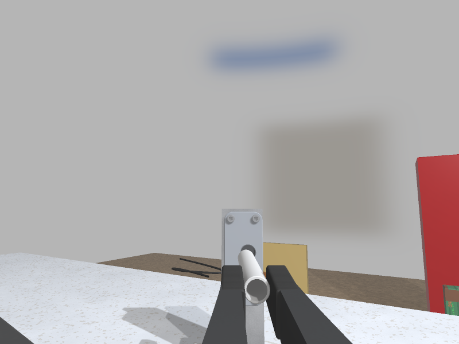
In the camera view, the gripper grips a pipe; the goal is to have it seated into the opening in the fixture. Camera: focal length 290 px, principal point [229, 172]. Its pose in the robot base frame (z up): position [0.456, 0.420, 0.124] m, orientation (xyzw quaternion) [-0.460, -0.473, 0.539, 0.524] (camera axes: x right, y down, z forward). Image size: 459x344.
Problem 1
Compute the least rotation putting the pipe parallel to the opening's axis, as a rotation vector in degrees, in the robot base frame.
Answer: [0, 0, 0]

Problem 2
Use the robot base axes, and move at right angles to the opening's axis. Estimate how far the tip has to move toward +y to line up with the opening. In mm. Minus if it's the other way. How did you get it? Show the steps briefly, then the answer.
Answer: Move to the right ≈ 3.2 mm, along [-0.03, 1.00, 0.00]
Move toward the bottom of the picture ≈ 0.4 mm, along [0.00, 0.00, -1.00]
y: 3.2 × 1.0 + 0.4 × 0.0 = 3.2 mm
=> 3.2

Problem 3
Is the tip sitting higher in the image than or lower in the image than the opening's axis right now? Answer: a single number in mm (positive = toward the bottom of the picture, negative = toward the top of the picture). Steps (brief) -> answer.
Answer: Tip at [245, 258], opening at [247, 252]
Gap along the axis ≈ 29.0 mm
Pushed straight in, it lands at [243, 252]
Its miss has a component of 0.6 px toward the top of the picture
Scale that way ≈ 1.25 px/mm
Offset = 0.6 / 1.25 = 0.5 mm
=> -0.5

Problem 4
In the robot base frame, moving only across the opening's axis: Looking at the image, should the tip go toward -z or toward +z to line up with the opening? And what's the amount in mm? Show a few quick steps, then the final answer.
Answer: Move to the right ≈ 3.2 mm, along [-0.03, 1.00, 0.00]
Move toward the bottom of the picture ≈ 0.4 mm, along [0.00, 0.00, -1.00]
z: 3.2 × 0.0 + 0.4 × -1.0 = -0.4 mm
=> 0.4 mm -z

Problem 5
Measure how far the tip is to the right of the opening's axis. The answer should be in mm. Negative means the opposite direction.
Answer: -3.2

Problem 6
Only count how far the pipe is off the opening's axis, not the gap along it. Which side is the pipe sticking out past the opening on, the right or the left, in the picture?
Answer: left

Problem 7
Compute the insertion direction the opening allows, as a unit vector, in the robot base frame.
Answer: [-1.00, -0.03, 0.00]

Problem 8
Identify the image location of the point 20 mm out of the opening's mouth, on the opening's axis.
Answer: [249, 256]

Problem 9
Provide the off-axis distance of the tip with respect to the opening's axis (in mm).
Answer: 3.2

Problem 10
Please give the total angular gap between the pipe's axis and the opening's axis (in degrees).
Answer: 0
